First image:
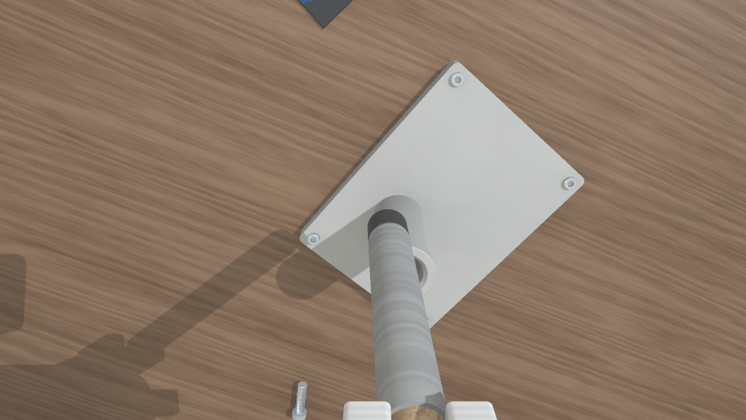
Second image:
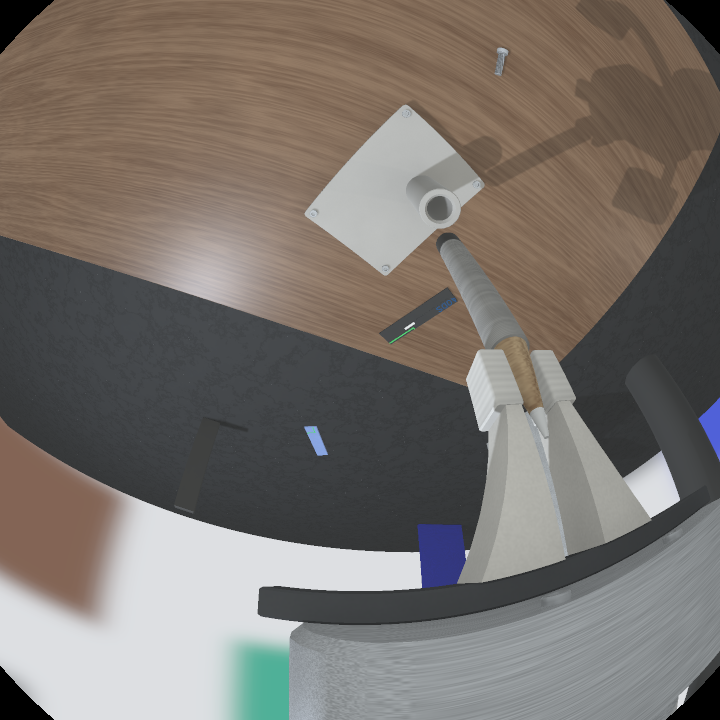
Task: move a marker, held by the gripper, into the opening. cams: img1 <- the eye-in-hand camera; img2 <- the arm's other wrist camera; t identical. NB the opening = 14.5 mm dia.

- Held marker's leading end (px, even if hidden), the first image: (387, 226)
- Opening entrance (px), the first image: (404, 275)
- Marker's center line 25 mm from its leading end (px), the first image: (391, 259)
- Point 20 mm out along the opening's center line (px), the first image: (407, 304)
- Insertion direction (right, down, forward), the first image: [0.00, -0.38, 0.93]
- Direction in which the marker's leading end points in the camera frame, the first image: [-0.03, -0.39, 0.92]
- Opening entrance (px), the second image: (440, 209)
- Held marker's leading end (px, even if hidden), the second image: (447, 243)
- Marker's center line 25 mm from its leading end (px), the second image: (458, 260)
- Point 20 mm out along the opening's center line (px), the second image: (450, 219)
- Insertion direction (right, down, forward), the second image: [0.00, -0.69, 0.73]
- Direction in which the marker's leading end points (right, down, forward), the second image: [0.03, -0.68, 0.74]
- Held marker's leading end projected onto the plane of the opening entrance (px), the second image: (447, 242)
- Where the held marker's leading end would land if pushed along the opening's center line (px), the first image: (387, 225)

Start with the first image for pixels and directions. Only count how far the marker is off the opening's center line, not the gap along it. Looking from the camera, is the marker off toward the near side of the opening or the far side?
Near side

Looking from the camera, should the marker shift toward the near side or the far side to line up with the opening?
Far side

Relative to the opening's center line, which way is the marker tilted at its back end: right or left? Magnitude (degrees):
Right, 2°

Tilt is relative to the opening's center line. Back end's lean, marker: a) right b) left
a

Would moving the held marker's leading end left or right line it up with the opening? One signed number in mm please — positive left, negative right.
-4.6

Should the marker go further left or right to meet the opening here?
right

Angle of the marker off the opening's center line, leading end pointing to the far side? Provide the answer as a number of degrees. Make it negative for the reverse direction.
-1

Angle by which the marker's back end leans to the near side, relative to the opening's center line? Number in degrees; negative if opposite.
-1

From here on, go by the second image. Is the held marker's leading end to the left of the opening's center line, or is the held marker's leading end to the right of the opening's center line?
Right

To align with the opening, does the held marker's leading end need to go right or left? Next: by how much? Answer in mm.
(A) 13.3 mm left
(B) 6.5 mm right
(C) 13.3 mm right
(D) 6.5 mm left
D
